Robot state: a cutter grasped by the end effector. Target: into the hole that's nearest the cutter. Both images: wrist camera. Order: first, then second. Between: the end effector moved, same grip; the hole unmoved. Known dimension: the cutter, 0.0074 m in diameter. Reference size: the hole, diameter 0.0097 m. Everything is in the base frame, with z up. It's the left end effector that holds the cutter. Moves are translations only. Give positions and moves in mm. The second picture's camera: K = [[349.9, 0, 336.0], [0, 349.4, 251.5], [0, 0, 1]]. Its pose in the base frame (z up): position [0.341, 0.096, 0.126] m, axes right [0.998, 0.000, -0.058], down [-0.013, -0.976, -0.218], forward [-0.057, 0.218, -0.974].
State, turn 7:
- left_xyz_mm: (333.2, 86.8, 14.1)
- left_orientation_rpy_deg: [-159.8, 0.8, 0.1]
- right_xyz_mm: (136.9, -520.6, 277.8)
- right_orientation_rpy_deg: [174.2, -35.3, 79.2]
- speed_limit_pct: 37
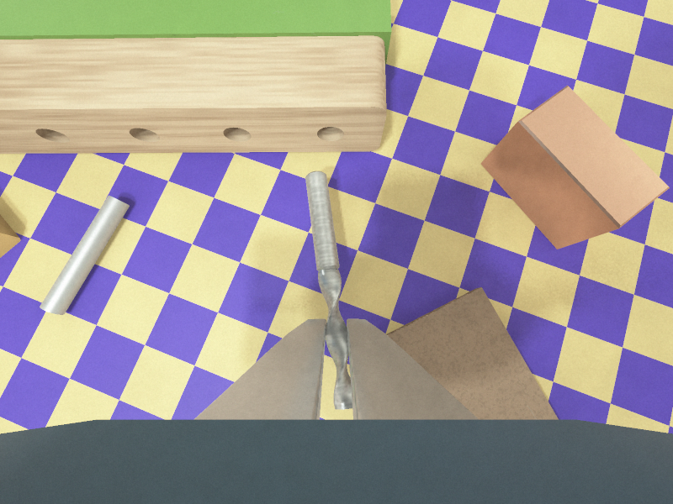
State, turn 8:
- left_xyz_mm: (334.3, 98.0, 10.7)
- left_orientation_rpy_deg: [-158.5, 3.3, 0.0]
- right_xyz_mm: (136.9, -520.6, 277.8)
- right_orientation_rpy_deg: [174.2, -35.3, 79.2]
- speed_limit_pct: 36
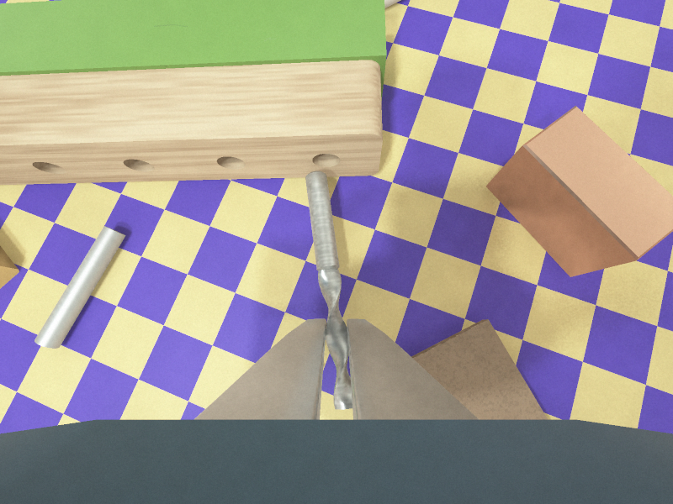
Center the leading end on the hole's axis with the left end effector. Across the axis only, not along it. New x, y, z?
(338.1, 98.0, 12.4)
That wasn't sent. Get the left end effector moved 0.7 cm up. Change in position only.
(0.0, 0.0, 7.0)
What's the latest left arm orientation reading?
[-158.5, 3.3, 0.0]
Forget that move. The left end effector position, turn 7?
(333.2, 86.8, 14.1)
